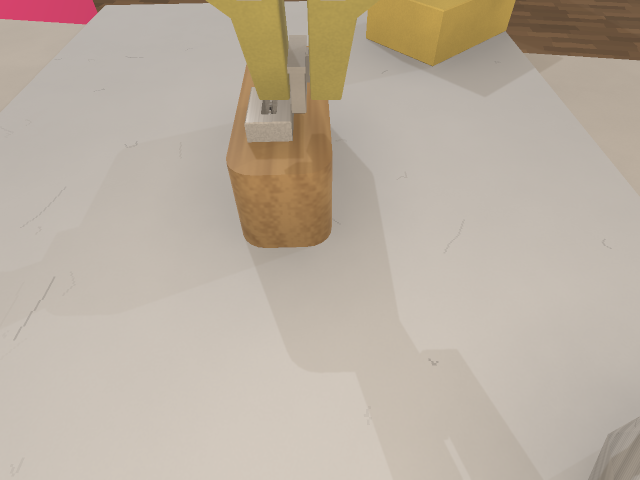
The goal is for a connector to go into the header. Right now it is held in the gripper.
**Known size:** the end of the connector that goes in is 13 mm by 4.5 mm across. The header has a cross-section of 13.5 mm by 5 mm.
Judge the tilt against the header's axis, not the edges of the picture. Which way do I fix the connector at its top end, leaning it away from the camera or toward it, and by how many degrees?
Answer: Away from the camera, 11°
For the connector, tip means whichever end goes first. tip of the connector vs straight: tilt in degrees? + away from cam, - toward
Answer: +11°
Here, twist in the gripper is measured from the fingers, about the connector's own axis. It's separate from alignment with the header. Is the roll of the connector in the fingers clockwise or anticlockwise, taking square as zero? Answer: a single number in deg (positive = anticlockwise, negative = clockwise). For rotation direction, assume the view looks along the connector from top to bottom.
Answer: 0
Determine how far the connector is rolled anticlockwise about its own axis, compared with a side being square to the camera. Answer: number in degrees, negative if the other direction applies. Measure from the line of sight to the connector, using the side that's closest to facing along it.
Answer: -4
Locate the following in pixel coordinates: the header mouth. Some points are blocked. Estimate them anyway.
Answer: [269, 103]
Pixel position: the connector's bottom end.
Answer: [299, 99]
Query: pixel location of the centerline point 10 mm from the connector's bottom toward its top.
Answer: [298, 72]
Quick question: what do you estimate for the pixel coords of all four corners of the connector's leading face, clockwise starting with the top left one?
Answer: [293, 86], [307, 86], [306, 113], [291, 113]
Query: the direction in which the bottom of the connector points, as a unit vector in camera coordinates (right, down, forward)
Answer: [0.00, 0.51, 0.86]
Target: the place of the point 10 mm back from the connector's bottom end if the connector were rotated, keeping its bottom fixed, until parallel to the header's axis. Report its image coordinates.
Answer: [297, 68]
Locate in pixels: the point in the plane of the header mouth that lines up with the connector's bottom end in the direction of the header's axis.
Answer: [299, 103]
